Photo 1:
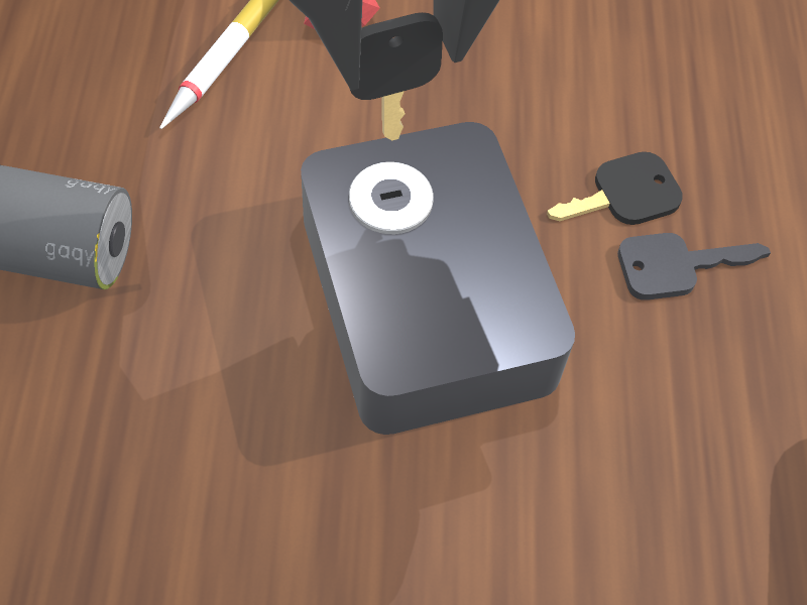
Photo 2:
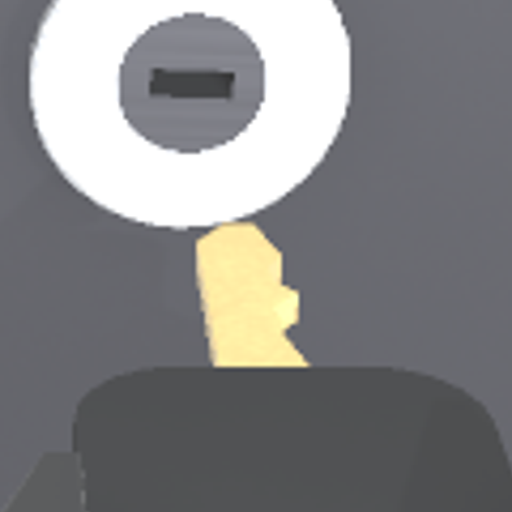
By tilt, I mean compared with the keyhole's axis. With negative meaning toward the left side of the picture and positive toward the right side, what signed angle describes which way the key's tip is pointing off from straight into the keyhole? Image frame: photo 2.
+3°
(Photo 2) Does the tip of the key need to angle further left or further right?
Further left
